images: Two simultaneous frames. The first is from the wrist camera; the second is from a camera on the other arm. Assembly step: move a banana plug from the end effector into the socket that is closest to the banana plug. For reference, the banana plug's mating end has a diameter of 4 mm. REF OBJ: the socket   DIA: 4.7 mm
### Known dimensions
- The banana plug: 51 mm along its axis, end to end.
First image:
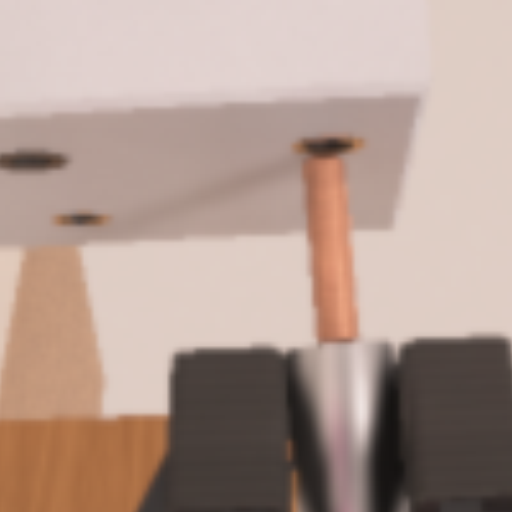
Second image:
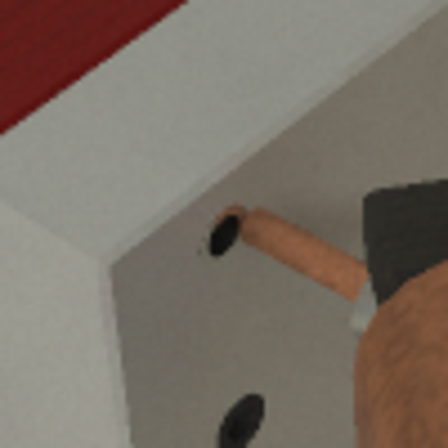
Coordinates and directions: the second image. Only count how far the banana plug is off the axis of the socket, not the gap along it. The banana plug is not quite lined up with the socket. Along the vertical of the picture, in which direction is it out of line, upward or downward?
Upward

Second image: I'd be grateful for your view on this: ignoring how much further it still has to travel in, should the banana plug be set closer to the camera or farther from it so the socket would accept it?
closer

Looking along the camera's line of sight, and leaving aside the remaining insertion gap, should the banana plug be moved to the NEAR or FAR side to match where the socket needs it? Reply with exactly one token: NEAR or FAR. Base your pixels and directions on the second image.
NEAR
